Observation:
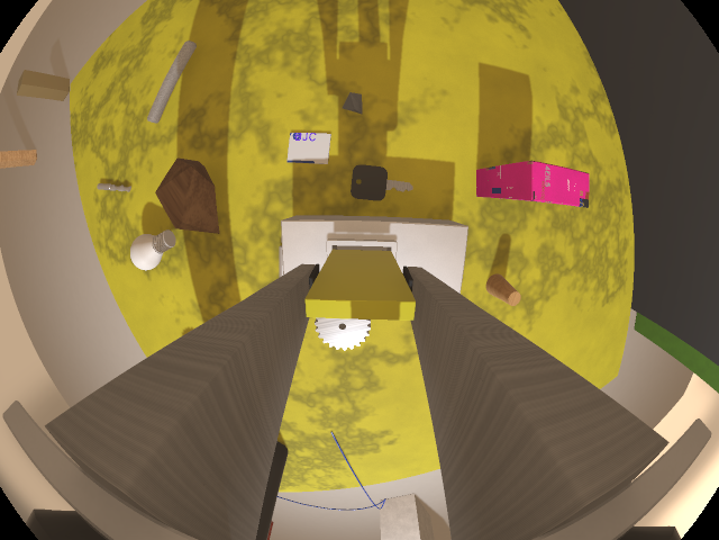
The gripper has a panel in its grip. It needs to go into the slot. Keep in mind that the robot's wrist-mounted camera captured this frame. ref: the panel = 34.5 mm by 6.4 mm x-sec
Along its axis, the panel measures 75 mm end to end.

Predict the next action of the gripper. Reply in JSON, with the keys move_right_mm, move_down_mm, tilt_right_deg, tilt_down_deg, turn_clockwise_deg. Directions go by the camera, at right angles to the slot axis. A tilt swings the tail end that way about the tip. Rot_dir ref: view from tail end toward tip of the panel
{"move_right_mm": 0.0, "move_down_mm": 0.5, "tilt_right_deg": 0, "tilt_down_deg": 0, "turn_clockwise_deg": 0}
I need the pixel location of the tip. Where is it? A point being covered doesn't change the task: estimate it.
(361, 255)
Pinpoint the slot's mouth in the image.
(361, 253)
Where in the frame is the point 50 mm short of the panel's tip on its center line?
(360, 283)
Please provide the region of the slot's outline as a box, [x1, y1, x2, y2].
[332, 245, 391, 260]
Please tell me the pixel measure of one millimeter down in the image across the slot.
1.6
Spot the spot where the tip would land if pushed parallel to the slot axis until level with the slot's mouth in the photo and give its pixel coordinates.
(361, 252)
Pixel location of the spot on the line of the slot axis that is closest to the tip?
(361, 256)
